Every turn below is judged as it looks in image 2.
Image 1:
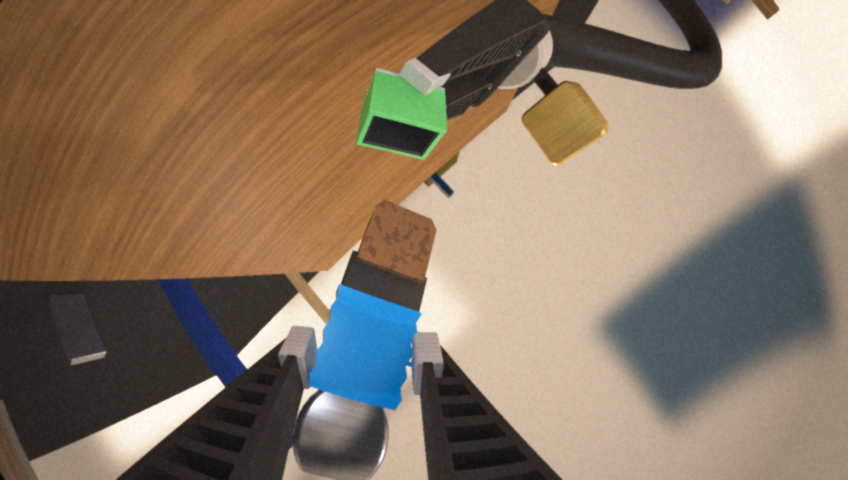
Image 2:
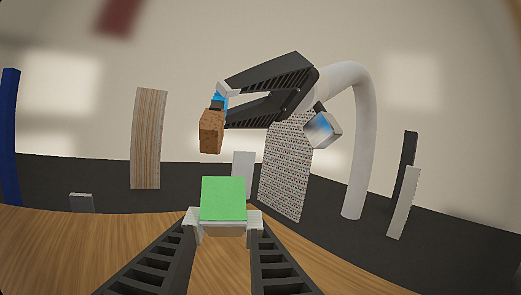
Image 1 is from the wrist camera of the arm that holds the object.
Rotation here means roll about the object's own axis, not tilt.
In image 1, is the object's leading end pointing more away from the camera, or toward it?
away
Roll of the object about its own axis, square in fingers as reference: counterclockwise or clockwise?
counterclockwise
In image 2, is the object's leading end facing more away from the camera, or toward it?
toward
